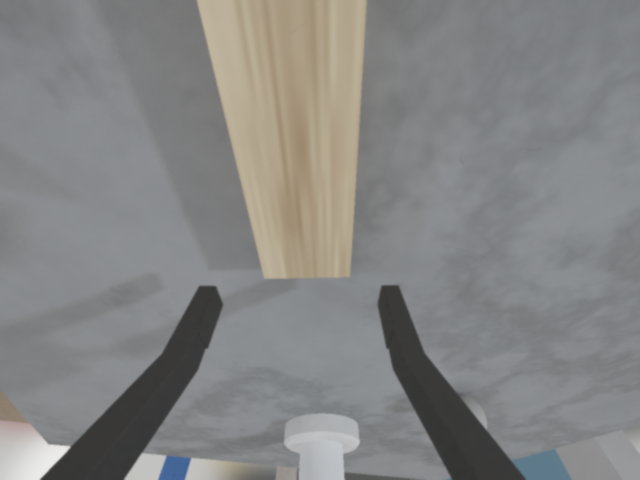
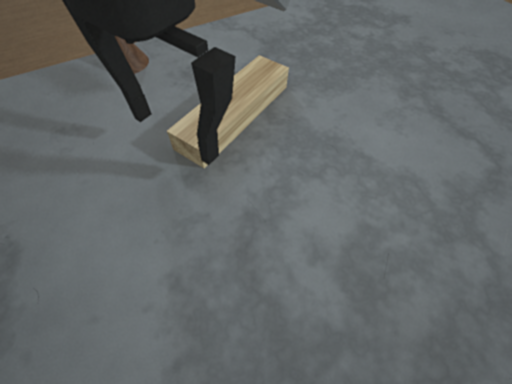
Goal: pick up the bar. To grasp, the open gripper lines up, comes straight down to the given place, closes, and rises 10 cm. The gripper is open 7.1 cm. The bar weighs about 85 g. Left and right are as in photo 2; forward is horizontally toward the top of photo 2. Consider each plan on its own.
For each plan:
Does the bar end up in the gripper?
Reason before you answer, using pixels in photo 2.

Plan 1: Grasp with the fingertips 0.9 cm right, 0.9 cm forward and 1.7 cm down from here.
Open fingertips: (163, 125) and (220, 160)
Their height above the table: 1.4 cm
Way in: clear.
The fingers overlap it by 1.0 cm from their tips.
Width at the pads: 3.8 cm
Once gripped, the pads press on it head-on.
Weight: about 85 g
Center of mass: (234, 106), 6.4 cm horizontally from the middle of where it's gripped
The pads can hold that.
Answer: Yes

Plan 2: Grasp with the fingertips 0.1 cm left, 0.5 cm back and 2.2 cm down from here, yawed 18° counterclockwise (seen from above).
Open fingertips: (144, 147) and (215, 167)
Their height above the table: 1.0 cm
Way in: clear.
The fingers overlap it by 1.5 cm from their tips.
They only catch its edge, so the first finger pushes it aside.
Answer: No

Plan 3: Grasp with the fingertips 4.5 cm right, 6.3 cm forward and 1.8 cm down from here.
Open fingertips: (206, 91) and (260, 119)
Their height above the table: 1.3 cm
Way in: clear.
The fingers overlap it by 1.2 cm from their tips.
Width at the pads: 3.9 cm
Once gripped, the pads press on it head-on.
Weight: about 85 g
Center of mass: (234, 106), 0.1 cm horizontally from the middle of where it's gripped
The pads can hold that.
Answer: Yes

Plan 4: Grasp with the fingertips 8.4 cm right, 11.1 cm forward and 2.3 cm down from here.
Open fingertips: (244, 68) and (296, 92)
Their height above the table: 0.8 cm
Way in: clear.
The fingers overlap it by 1.7 cm from their tips.
Width at the pads: 3.8 cm
Once gripped, the pads press on it head-on.
Weight: about 85 g
Center of mass: (234, 106), 6.2 cm horizontally from the middle of where it's gripped
The pads can hold that.
Answer: Yes

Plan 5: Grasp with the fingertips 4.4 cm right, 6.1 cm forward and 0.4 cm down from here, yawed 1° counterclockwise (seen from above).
Open fingertips: (203, 80) and (260, 108)
Their height above the table: 2.8 cm
Way in: clear.
Between the pads: nothing. They close 0.3 cm short of it.
Answer: No
